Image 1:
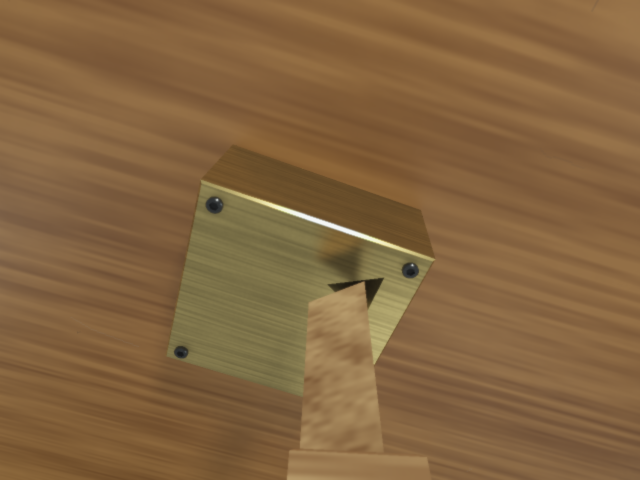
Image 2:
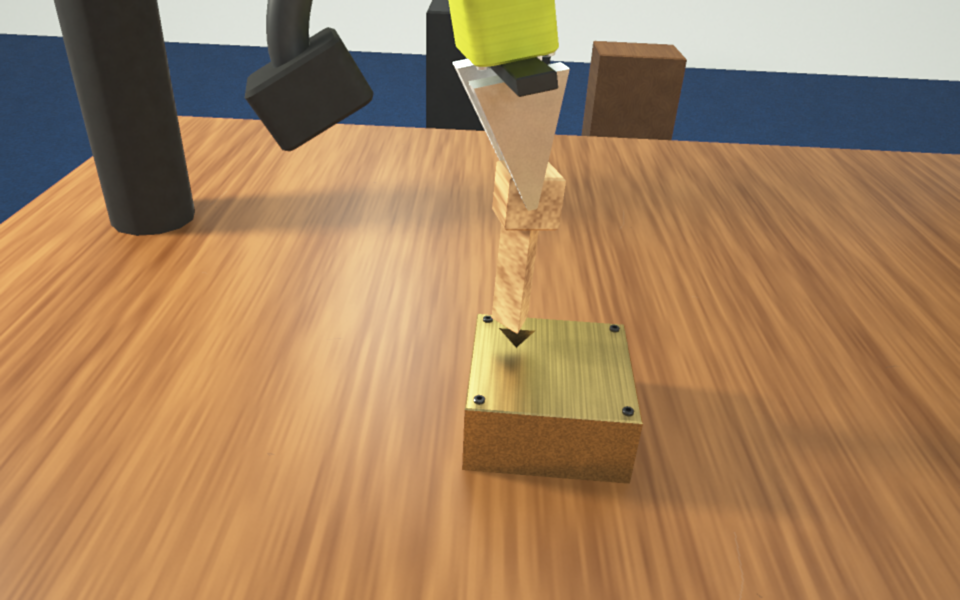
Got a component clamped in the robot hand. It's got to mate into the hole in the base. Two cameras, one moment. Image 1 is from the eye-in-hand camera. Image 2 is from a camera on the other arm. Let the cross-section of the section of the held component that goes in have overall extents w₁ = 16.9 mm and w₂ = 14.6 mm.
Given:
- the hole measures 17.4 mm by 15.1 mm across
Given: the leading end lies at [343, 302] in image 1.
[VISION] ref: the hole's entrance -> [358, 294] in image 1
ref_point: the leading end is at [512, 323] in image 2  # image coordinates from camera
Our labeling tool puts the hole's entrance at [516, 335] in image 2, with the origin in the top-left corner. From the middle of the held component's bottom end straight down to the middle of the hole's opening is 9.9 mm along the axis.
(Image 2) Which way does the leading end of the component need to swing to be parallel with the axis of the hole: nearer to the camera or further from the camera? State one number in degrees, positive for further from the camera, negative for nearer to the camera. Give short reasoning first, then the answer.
If it were straight, the component would be seen about 56° from end-on
It's seen about 61° from end-on
Its tail end leans 61 - 56 = 5° further from the camera, so its leading end points nearer to the camera
Answer: 5
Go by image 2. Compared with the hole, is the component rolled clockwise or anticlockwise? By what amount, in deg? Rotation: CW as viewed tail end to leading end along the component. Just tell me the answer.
15° anticlockwise
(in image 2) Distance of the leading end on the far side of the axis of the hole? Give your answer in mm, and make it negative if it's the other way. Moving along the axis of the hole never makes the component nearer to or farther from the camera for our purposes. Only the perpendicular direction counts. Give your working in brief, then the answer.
Image 2: leading end at [512, 323], hole at [516, 335]
Image 1: leading end at [343, 302], hole at [358, 294]
Let g be the gap along the axis, d the offset away from image 2's camera, and s the offset to the right in image 2
s ≈ -2.6 mm
In image 2 it looks 5.0 mm out along the axis: 0.82 g + 0.57 d = 5.0
In image 1 it looks -4.1 mm across the axis (right is positive): 0.93 d - 0.37 s = -4.1
Solving: g = 9.9 mm, d = -5.4 mm
Answer: -5.4
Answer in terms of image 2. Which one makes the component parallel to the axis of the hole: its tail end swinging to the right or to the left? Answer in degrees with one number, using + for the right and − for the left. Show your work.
Leading end at [512, 323]
50 mm back along its center line: [524, 219]
If it were straight, that would be at [520, 223]
The difference has a component of 4.1 px to the right
At about 2.42 px/mm, that's 4.1 / 2.42 = 1.7 mm
Its tail end leans asin(1.7 / 50) = 2° that way, so its leading end points to the left
Answer: -2
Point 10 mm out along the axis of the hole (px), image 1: [357, 315]
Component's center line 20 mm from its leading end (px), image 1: [345, 357]
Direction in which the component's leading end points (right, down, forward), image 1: [0.02, -0.54, 0.84]
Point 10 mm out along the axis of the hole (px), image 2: [518, 317]
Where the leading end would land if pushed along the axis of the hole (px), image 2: [510, 341]
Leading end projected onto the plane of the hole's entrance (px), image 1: [344, 282]
